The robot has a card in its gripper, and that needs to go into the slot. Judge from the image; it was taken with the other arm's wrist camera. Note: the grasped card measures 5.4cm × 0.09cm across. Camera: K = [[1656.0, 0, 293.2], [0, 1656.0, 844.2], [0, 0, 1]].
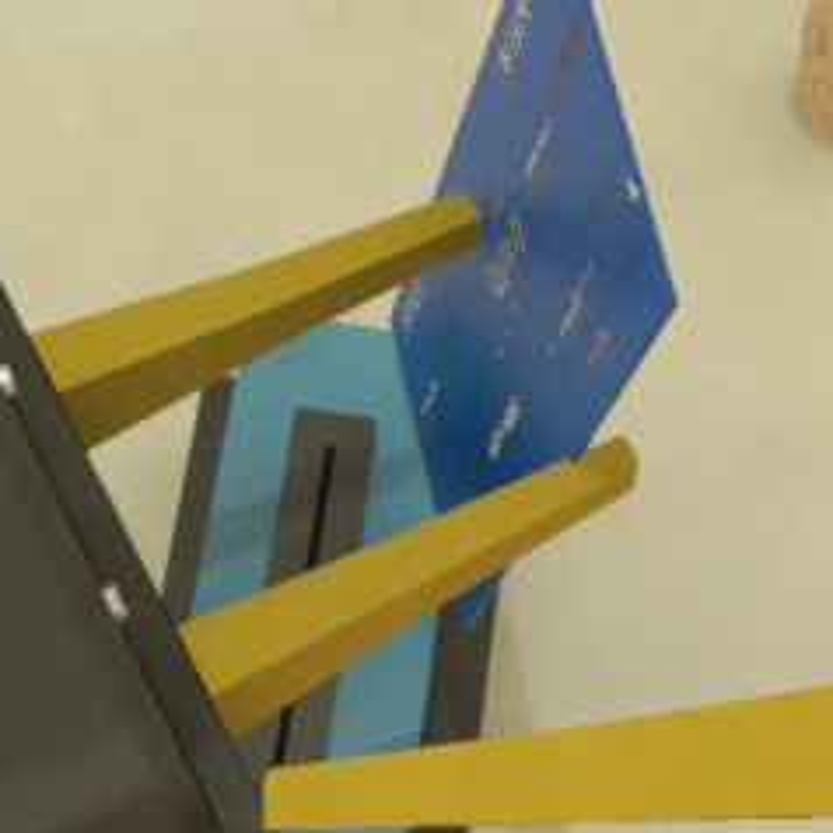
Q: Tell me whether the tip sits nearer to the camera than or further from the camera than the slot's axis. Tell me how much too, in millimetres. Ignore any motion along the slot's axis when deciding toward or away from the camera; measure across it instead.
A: Further, 23.0 mm

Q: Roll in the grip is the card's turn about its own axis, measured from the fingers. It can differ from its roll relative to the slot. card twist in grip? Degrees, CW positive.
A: +12.5°

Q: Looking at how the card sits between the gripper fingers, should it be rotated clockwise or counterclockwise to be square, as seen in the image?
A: Counterclockwise

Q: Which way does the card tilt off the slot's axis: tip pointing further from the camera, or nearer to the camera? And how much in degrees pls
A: Further, 1.1 deg

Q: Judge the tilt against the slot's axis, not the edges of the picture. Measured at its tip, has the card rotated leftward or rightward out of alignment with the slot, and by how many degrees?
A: Leftward, 8.7°

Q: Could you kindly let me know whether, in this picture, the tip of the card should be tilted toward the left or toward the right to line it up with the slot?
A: The tip should be tilted toward the right.

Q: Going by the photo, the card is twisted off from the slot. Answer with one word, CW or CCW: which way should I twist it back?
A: CW

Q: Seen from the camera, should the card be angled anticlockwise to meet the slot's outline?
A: No
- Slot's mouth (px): (305, 599)
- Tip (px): (428, 470)
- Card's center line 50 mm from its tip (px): (517, 281)
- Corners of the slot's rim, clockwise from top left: (326, 449), (334, 451), (283, 759), (274, 758)
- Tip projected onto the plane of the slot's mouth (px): (427, 476)
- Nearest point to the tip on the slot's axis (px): (305, 594)
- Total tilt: 8.8 deg
